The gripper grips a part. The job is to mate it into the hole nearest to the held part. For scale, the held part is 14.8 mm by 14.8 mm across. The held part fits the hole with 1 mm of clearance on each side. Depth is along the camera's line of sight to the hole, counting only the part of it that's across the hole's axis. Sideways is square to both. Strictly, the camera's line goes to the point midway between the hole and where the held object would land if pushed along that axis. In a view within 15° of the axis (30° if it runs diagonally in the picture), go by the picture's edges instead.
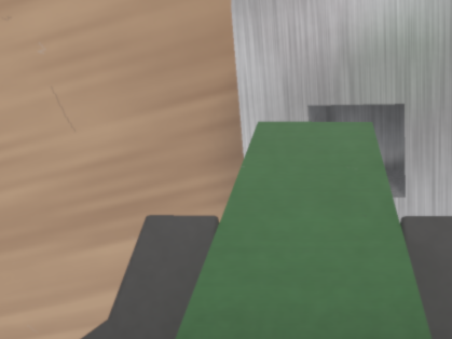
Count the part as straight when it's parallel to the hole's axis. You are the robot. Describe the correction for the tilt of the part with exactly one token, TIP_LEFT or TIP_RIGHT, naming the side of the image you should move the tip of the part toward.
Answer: TIP_RIGHT

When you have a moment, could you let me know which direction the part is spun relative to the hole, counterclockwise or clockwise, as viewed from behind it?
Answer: Clockwise

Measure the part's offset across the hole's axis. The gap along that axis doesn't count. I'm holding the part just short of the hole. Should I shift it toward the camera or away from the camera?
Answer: I should shift it away from the camera.

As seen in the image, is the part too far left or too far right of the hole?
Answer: Too far left

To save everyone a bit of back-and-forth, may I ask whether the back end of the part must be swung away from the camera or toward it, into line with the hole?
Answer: Away

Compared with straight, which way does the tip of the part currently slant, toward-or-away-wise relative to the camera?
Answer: Away from the camera
